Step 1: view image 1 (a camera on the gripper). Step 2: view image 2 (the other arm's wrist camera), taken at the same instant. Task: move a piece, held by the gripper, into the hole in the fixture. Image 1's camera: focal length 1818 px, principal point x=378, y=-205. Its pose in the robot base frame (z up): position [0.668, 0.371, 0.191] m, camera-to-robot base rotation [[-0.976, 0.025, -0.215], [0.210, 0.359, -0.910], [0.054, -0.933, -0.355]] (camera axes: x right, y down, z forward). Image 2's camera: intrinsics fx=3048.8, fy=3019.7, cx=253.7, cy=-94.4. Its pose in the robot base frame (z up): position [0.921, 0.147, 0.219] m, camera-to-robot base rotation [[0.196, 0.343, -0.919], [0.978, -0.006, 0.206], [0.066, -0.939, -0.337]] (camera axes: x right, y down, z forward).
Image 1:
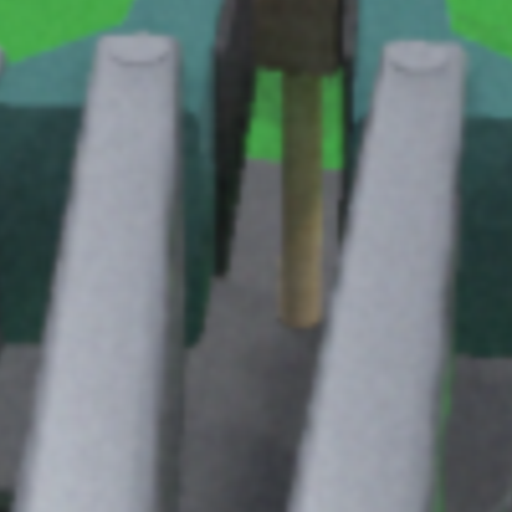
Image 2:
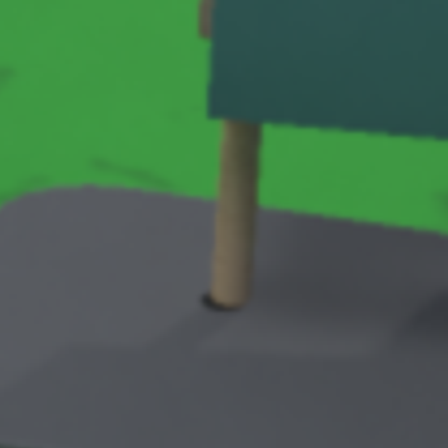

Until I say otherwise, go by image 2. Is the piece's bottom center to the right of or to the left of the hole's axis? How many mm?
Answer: 1.0 mm right

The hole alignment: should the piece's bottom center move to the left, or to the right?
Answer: Left

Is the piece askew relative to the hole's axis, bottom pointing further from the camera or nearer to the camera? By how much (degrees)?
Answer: 2 deg further

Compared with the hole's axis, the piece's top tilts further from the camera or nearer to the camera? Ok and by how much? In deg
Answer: 2 deg nearer

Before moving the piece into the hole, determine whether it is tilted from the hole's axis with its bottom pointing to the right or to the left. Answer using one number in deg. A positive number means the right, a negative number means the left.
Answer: 0
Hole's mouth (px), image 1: x=299, y=315
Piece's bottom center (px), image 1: x=300, y=319
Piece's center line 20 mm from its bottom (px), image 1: x=301, y=158
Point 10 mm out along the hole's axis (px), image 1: x=303, y=237
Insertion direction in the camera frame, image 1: [-0.05, 0.93, 0.36]
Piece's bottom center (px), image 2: x=231, y=300
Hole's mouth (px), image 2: x=222, y=301
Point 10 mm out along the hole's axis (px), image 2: x=228, y=217
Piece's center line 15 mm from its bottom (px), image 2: x=239, y=175
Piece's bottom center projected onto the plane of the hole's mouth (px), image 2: x=231, y=301
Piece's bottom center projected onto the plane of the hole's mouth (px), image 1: x=300, y=321
